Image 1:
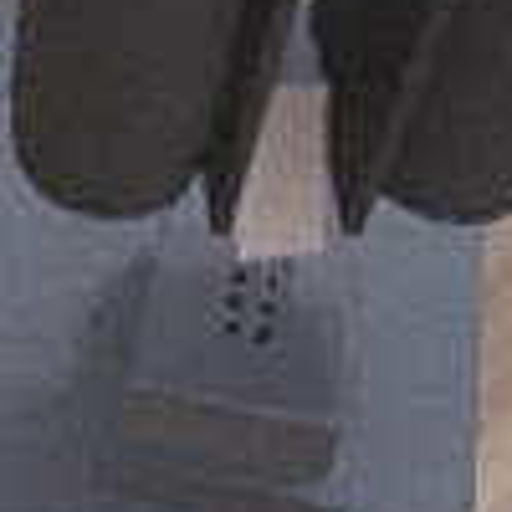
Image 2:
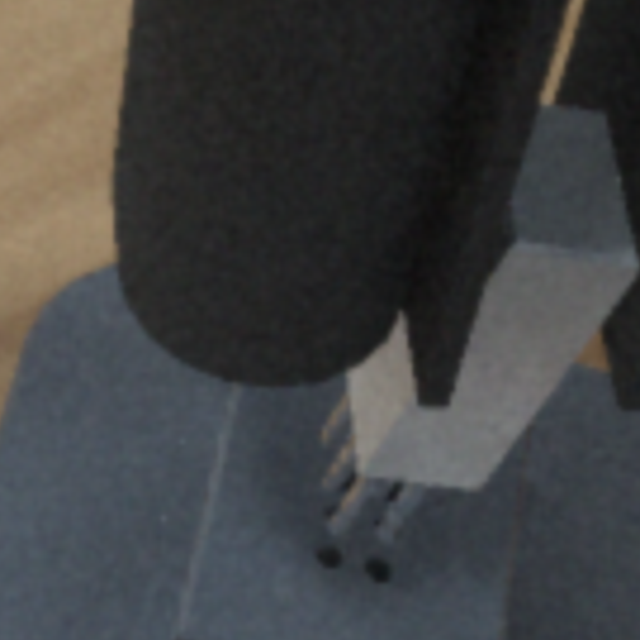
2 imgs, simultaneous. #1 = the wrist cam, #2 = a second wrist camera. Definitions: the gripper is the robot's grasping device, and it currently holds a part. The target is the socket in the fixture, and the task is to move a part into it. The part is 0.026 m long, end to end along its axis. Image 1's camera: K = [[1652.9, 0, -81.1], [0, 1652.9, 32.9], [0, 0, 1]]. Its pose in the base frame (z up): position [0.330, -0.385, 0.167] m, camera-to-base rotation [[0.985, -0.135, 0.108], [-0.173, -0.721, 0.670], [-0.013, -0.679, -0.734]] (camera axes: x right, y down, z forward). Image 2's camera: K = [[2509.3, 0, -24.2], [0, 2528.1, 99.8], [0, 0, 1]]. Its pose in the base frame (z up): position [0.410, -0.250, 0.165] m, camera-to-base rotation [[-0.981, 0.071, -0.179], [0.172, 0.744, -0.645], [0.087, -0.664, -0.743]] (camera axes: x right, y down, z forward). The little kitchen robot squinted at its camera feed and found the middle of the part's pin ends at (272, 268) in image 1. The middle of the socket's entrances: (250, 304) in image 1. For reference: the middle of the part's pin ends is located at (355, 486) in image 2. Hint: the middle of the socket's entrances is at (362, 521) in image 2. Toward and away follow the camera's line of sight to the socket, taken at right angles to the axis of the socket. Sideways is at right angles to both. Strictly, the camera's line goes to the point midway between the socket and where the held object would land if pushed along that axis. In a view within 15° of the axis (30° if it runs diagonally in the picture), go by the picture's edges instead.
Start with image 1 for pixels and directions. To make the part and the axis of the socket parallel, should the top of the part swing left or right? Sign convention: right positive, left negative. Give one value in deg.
8

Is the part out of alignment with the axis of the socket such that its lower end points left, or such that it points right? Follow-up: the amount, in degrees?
right, 8°

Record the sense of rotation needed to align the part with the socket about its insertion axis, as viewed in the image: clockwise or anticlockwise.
clockwise

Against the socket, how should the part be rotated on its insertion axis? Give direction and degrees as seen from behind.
Clockwise 15°

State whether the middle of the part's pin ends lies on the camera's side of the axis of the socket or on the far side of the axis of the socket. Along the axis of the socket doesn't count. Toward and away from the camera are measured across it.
far side

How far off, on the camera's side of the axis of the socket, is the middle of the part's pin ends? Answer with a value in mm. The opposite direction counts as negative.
-1.0

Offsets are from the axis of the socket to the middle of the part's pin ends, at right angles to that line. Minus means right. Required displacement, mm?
1.0 mm

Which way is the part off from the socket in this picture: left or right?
right
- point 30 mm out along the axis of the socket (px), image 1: (310, 54)
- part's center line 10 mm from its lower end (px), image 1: (271, 189)
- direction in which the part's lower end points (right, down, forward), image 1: [0.16, 0.69, 0.71]
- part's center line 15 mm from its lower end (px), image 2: (466, 320)
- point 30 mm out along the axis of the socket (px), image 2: (500, 149)
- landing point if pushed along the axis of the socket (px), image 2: (339, 530)
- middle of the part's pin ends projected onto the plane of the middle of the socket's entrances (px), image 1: (265, 298)

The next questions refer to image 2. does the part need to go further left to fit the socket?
no

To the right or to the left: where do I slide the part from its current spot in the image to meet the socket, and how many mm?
To the right, 1.0 mm

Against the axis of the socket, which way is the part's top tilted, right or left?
right

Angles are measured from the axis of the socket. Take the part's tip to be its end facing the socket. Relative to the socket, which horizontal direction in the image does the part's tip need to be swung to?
Right
